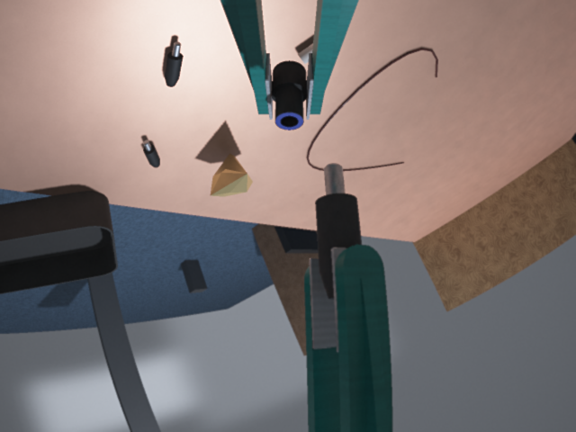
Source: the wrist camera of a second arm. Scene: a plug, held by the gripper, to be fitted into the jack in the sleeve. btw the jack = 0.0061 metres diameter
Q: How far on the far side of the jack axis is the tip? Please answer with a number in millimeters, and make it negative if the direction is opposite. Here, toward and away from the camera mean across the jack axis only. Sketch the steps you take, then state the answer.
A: Tip at (332, 166), jack at (289, 121)
Gap along the axis ≈ 18.9 mm
Pushed straight in, it lands at (328, 115)
Its miss has a component of 4.2 px toward the camera
Scale that way ≈ 1.94 px/mm
Offset = 4.2 / 1.94 = 2.2 mm
Answer: -2.2
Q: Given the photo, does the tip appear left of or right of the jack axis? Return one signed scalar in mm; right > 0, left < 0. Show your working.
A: Tip at (332, 166), jack at (289, 121)
Gap along the axis ≈ 18.9 mm
Pushed straight in, it lands at (328, 115)
Its miss has a component of 39.7 px right
Scale that way ≈ 3.1 px/mm
Offset = 39.7 / 3.1 = 12.8 mm
Answer: 12.8
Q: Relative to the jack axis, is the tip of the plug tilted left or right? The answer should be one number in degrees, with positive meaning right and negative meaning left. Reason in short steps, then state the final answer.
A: Tip at (332, 166)
20 mm back along its center line: (338, 232)
If it were straight, that would be at (337, 231)
The difference has a component of 2.0 px right
At about 3.74 px/mm, that's 2.0 / 3.74 = 0.5 mm
Its back end leans asin(0.5 / 20) = 1° that way, so its tip points left
Answer: -1
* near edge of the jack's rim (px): (288, 115)
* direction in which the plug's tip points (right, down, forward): [-0.03, -0.95, 0.32]
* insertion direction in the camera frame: [0.00, -0.93, 0.37]
